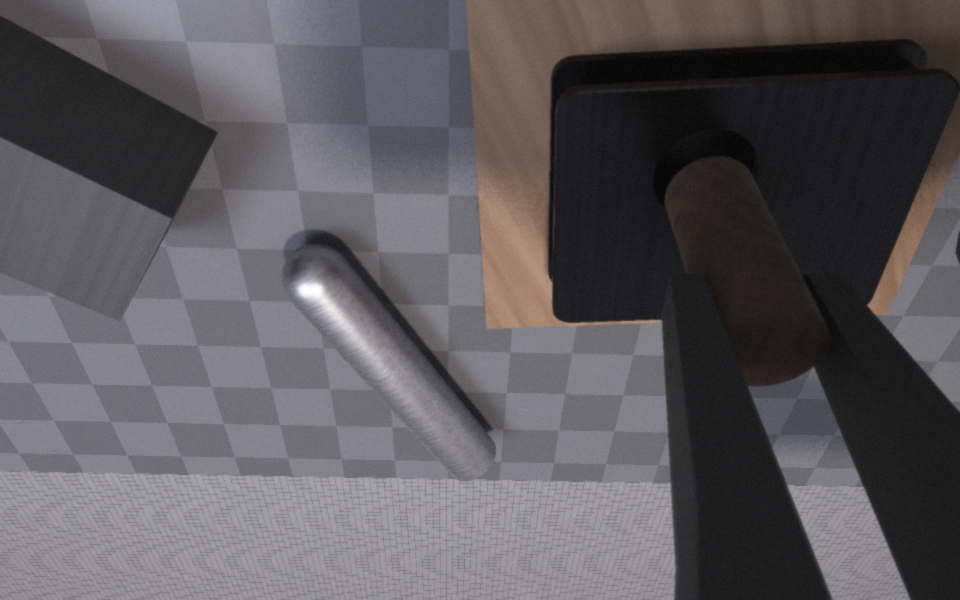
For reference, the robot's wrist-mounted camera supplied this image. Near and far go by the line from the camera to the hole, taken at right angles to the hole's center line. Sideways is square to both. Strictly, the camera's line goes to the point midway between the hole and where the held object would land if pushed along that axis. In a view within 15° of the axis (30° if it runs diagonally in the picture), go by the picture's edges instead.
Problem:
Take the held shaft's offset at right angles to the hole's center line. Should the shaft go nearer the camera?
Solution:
No

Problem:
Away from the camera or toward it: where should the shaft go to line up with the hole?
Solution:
Away from it

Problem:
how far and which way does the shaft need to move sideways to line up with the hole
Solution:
0.8 mm right
